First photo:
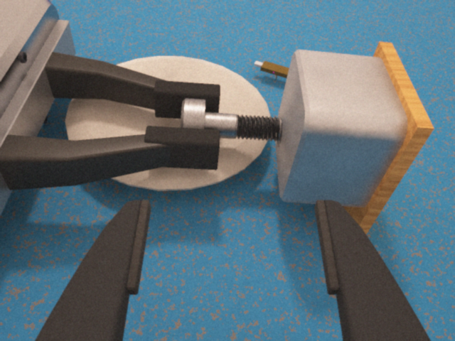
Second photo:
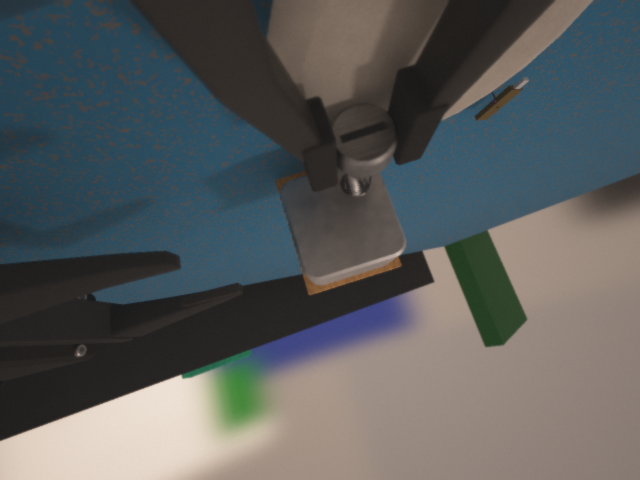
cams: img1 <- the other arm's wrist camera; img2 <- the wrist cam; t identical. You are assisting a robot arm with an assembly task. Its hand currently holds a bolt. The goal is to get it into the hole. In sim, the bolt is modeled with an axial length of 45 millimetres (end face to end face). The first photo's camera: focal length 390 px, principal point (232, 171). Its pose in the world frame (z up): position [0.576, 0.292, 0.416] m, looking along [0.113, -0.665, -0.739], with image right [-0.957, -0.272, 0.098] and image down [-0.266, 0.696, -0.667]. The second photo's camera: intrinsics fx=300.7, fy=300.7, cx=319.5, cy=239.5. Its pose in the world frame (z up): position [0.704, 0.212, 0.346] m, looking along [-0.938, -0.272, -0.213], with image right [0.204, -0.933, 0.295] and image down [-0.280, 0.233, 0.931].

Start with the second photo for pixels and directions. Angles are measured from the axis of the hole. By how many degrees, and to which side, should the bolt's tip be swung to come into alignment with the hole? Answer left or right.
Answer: 1.7 degrees, left
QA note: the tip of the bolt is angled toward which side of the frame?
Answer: Right
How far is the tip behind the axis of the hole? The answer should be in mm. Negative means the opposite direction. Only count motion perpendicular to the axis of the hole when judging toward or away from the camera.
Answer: -0.8
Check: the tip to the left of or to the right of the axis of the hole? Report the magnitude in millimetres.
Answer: 1.9 mm right
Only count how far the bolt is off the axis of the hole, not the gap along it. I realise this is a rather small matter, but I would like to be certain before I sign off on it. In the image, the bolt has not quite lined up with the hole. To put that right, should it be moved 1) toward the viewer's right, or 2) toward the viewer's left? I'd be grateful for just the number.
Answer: 2
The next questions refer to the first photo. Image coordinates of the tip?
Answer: (279, 129)
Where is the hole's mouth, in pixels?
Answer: (279, 133)
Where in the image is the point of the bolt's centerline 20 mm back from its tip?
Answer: (237, 126)
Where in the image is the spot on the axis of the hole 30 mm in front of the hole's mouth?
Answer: (216, 128)
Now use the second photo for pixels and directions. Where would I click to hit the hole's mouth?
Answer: (353, 183)
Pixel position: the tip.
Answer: (357, 185)
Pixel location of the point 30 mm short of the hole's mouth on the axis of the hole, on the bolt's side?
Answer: (358, 152)
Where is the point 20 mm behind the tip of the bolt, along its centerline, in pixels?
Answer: (359, 166)
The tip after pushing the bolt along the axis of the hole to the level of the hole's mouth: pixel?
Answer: (357, 185)
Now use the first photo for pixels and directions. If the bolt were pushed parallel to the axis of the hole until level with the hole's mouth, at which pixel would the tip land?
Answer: (280, 129)
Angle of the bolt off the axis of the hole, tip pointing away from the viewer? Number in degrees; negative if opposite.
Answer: 1.3
